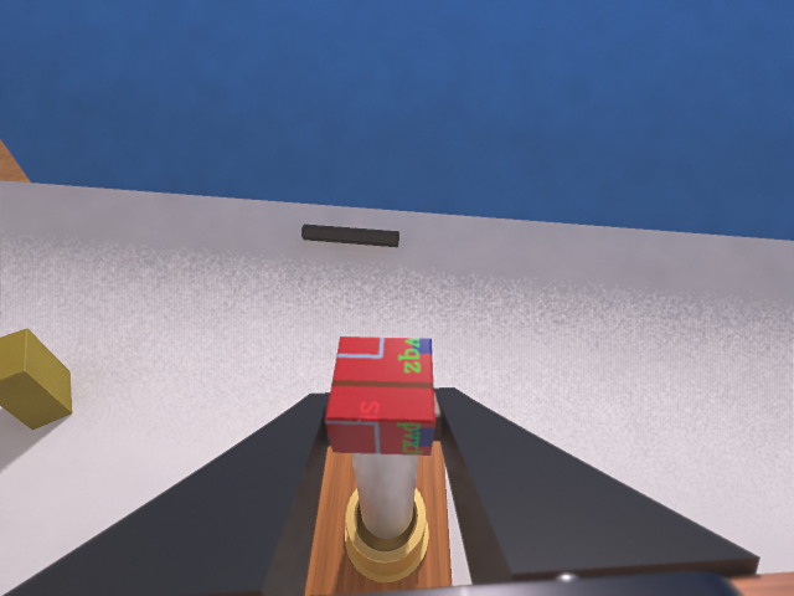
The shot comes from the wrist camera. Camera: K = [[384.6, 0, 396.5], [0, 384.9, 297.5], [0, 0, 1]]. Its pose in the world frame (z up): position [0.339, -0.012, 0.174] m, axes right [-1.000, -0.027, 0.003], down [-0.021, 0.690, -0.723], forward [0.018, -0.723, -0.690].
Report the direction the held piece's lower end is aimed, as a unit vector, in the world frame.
[0.00, 0.00, -1.00]

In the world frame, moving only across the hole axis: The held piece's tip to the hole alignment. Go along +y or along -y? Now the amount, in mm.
1 mm +y

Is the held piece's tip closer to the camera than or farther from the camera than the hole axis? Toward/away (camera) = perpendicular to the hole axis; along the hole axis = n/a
Farther

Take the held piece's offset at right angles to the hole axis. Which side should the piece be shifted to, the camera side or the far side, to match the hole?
The camera side, 1 mm.

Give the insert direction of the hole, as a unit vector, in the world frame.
[0.00, 0.00, -1.00]

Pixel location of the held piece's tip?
(387, 509)

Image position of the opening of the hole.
(385, 514)

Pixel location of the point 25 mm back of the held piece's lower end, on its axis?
(386, 483)

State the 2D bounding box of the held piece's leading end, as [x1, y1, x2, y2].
[361, 482, 412, 538]

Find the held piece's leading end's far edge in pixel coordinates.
(385, 482)

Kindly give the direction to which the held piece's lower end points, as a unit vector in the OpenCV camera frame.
[-0.01, 0.72, 0.69]

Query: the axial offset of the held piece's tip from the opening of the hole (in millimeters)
2

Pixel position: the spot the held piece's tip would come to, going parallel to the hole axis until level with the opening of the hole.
(387, 511)

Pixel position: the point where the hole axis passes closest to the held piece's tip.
(385, 512)

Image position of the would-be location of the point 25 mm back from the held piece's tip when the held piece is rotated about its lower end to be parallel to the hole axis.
(386, 483)
